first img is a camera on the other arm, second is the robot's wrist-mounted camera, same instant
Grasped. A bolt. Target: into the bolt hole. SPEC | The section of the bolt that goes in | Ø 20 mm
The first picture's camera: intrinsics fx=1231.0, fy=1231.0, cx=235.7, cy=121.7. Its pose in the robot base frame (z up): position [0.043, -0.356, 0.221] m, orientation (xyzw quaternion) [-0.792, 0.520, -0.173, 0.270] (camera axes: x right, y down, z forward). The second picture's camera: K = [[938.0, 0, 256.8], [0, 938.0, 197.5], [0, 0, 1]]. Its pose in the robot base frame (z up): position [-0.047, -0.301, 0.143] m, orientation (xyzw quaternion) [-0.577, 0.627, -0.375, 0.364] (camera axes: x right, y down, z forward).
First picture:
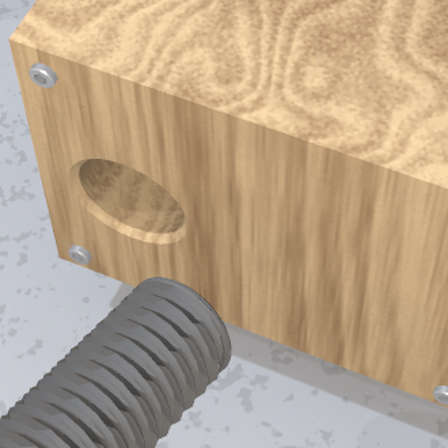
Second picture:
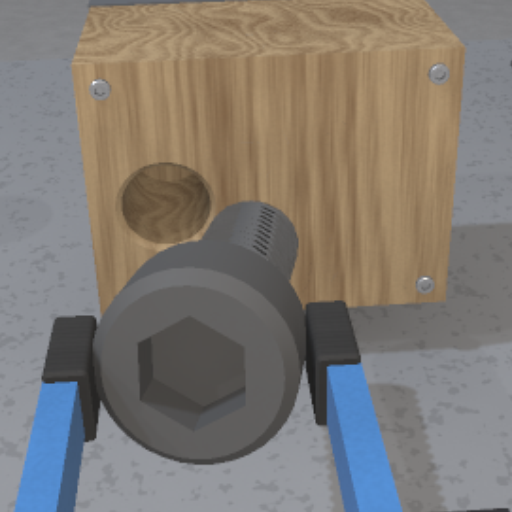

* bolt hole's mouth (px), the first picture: (127, 202)
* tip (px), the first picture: (184, 324)
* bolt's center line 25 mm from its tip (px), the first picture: (85, 426)
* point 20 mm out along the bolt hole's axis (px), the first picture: (72, 296)
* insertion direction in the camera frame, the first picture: [0.40, -0.73, 0.55]
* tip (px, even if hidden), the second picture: (252, 244)
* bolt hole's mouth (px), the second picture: (166, 208)
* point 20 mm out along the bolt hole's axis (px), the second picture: (164, 252)
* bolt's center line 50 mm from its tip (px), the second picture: (211, 332)
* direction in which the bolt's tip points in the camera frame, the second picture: [0.13, -0.24, 0.96]
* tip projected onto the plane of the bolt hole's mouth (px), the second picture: (248, 207)
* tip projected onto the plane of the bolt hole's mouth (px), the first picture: (226, 241)

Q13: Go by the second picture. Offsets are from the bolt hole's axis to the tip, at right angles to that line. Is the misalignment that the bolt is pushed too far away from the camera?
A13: Yes

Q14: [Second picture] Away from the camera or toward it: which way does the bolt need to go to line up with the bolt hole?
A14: toward

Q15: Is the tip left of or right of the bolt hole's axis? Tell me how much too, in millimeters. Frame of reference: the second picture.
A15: right, 18.6 mm

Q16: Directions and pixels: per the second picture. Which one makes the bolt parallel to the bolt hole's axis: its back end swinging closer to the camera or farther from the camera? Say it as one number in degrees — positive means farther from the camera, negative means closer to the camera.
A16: 13

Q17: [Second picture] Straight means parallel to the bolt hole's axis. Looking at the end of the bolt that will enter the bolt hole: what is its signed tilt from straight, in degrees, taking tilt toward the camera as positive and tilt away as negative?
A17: -13°

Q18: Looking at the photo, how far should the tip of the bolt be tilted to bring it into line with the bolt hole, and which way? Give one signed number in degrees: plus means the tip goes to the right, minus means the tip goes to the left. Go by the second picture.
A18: -11°

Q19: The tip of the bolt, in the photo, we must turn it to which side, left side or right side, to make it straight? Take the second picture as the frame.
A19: left
